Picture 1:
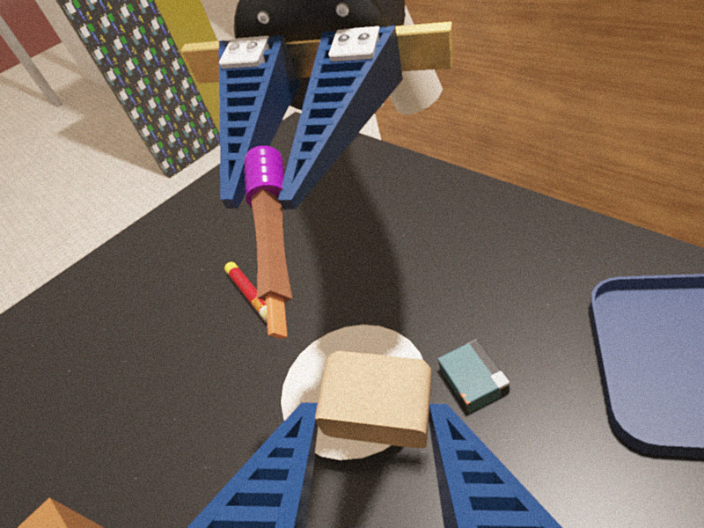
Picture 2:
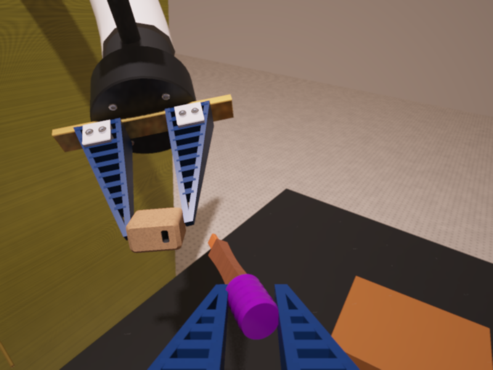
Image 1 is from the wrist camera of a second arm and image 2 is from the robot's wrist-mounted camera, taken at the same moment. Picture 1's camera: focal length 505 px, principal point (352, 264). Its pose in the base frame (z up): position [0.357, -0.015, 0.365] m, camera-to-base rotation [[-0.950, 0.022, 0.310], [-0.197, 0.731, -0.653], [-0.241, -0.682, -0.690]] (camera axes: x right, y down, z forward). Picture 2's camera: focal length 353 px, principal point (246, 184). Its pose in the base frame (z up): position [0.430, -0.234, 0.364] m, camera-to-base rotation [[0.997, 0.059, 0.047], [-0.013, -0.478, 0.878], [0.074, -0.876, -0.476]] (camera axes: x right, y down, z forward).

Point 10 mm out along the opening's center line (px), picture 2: (161, 246)

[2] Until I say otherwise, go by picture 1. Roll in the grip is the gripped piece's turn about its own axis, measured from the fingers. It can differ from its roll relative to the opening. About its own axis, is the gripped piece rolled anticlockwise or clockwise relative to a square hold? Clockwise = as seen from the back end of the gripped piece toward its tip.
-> Clockwise
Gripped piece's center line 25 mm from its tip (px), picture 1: (272, 263)
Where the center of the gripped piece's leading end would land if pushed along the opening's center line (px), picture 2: (212, 233)

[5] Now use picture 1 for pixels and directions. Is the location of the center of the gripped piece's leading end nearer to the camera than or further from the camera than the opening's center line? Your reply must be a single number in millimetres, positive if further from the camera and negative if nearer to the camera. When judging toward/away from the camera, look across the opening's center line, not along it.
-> 6.9
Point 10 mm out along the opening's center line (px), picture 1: (362, 328)

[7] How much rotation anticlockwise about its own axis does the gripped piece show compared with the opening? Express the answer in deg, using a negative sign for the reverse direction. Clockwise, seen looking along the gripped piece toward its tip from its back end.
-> -32
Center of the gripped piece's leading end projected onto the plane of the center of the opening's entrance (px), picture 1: (273, 353)

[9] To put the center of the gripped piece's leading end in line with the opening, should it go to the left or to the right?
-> Right

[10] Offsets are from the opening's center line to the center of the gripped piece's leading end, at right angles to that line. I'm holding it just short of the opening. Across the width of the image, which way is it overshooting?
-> To the left.
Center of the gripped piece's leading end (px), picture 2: (211, 238)
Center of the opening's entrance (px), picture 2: (165, 236)

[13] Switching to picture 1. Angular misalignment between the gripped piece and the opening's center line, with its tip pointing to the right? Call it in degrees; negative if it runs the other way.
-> 18

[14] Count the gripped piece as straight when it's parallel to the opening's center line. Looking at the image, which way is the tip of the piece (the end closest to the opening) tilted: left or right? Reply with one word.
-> right
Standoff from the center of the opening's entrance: 5.6 mm
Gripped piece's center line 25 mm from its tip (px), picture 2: (224, 260)
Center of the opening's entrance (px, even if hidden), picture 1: (357, 361)
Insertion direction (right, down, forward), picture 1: [-0.16, 0.83, -0.54]
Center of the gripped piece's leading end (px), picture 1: (277, 336)
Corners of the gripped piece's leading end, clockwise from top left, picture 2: (212, 232), (216, 234), (211, 244), (207, 243)

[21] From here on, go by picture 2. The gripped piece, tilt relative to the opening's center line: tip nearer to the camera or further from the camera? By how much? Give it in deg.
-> 10° further
